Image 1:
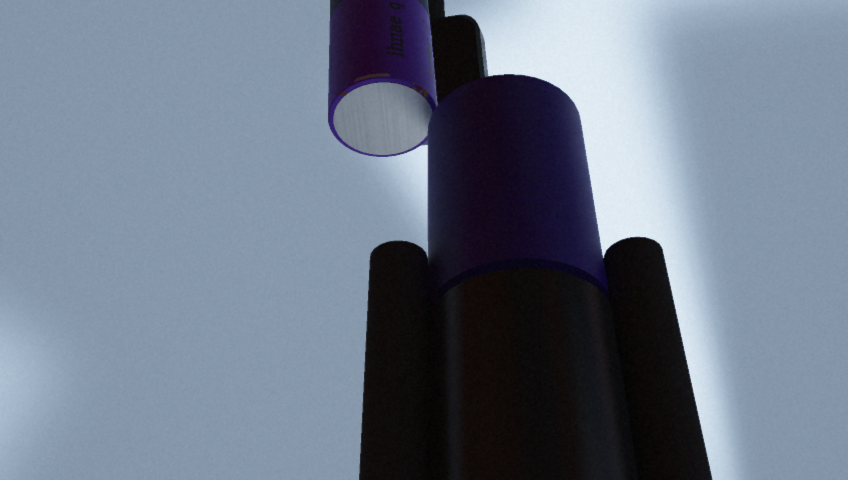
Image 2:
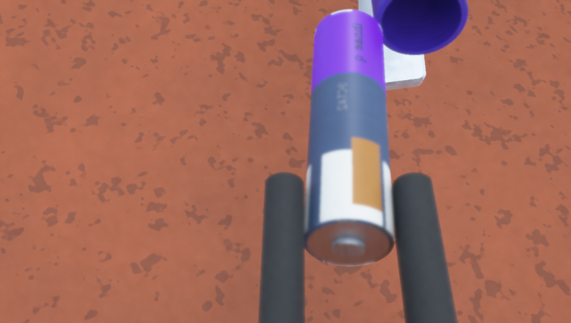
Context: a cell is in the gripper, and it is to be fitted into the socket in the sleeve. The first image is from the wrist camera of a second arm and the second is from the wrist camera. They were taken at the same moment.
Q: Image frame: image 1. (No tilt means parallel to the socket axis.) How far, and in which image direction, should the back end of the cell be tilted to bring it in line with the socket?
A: 3.1° to the right
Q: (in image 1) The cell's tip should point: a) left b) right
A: a
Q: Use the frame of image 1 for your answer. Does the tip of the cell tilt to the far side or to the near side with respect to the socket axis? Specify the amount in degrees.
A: 0.6° to the far side
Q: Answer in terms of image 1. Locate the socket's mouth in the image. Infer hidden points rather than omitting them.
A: (503,131)
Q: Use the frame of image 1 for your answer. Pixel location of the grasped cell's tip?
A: (383,120)
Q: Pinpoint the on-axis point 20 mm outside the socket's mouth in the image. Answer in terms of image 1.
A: (497,52)
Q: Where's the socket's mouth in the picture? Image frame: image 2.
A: (421,20)
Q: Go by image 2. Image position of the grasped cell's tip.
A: (348,36)
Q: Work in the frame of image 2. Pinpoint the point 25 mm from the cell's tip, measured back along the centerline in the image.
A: (348,102)
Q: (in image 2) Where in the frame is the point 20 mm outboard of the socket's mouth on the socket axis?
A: (431,70)
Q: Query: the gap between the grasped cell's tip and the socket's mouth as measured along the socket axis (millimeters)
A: 3.1
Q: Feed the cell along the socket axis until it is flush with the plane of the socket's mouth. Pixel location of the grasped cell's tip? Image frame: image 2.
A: (347,29)
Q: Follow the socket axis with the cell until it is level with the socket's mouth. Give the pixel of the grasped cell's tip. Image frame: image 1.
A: (382,133)
